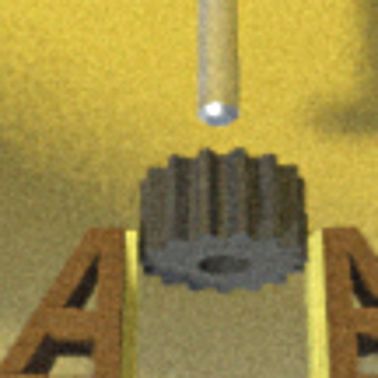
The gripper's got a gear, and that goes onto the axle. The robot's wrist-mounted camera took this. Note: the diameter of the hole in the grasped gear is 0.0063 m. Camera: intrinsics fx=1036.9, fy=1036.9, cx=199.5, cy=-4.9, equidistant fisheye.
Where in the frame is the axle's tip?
(219, 120)
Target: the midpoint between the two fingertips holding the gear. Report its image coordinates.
(223, 238)
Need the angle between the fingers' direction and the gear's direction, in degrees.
0 degrees
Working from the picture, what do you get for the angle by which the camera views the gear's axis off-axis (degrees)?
65 degrees
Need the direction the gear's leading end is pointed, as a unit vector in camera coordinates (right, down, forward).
[0.00, -0.81, 0.59]
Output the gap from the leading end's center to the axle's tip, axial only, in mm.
10.6 mm
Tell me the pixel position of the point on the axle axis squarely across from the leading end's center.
(219, 195)
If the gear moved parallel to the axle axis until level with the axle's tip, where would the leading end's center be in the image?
(222, 107)
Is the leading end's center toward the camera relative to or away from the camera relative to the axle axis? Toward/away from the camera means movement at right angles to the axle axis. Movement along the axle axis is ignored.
toward
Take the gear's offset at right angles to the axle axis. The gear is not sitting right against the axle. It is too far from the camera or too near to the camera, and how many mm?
Too near to the camera, by 3.4 mm.
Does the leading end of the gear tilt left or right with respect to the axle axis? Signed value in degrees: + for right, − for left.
0
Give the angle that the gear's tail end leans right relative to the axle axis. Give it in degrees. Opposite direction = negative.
0
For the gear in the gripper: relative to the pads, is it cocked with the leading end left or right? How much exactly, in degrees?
0 degrees
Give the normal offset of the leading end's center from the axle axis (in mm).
3.4 mm
